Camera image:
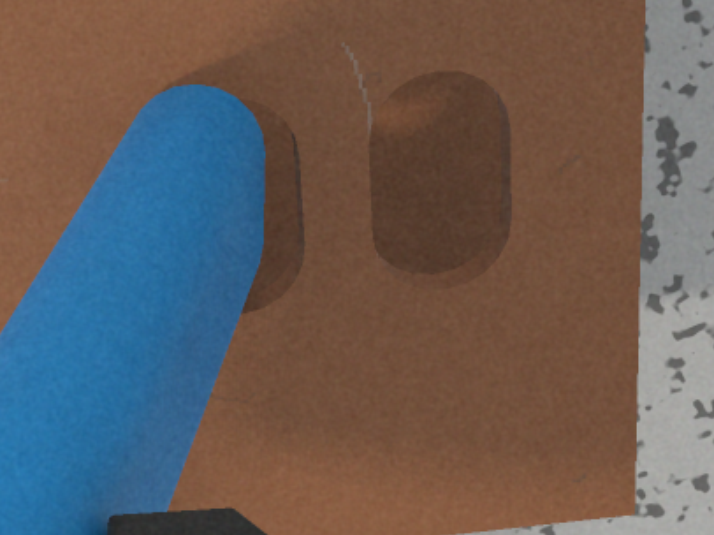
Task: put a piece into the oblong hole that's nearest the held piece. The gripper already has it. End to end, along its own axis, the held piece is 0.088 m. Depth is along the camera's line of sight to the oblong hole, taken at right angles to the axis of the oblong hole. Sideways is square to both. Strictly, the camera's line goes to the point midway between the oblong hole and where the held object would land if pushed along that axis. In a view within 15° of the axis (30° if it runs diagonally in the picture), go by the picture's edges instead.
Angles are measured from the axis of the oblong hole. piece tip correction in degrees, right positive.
-15
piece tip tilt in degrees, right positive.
15
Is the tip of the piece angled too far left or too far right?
Too far right
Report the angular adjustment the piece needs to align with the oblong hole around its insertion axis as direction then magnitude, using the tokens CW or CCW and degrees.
CCW 5
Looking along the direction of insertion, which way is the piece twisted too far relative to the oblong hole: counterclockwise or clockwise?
clockwise
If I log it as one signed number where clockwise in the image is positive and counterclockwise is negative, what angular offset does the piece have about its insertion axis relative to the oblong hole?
5°
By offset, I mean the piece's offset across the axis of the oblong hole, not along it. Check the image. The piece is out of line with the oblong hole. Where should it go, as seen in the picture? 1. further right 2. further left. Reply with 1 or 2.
1
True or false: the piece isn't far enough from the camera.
True
